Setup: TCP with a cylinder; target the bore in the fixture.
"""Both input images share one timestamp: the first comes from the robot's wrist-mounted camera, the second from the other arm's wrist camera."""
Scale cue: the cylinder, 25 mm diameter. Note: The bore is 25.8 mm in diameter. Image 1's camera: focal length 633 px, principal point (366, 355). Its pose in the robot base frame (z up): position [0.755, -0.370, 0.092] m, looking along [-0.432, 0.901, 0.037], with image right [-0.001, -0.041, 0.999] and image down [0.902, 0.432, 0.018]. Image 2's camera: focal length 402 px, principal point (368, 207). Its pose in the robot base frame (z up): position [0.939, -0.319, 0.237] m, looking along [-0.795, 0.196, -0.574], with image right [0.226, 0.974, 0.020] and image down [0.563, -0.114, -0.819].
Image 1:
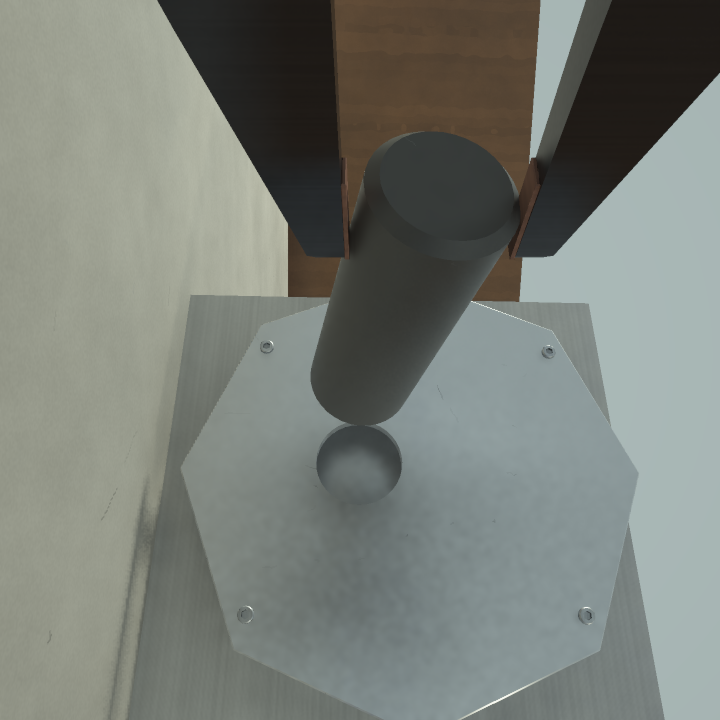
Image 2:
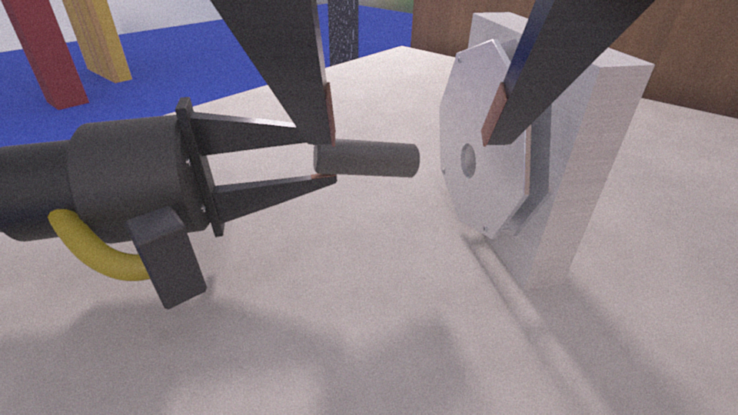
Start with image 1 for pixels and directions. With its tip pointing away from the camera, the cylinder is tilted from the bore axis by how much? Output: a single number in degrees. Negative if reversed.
-1
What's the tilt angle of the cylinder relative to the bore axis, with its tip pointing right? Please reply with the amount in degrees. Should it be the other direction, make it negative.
-9
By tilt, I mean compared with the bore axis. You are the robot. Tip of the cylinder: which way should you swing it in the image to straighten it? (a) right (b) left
a
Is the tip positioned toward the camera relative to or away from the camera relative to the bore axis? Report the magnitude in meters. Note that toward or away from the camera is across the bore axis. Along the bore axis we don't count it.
Away, 0.0091 m
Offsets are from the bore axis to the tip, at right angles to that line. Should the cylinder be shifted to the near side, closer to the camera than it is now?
Yes
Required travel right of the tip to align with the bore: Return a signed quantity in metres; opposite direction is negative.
0.0020
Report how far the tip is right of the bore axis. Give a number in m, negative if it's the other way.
-0.0020
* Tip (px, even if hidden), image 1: (358, 381)
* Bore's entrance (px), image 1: (359, 461)
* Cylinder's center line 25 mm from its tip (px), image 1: (379, 334)
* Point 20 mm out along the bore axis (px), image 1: (361, 439)
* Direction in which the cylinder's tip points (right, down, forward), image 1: [-0.19, 0.44, 0.88]
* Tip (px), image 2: (414, 160)
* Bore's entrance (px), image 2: (468, 160)
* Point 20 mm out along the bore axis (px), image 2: (442, 163)
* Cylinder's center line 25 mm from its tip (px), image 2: (382, 159)
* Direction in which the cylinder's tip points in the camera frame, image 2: [0.96, 0.02, 0.27]
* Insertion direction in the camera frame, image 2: [0.98, -0.11, 0.18]
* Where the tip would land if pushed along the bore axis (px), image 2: (462, 156)
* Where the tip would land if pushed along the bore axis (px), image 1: (355, 432)
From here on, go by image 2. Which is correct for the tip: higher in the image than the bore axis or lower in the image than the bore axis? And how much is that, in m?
Higher, 0.0035 m
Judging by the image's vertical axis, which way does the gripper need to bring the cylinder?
Down
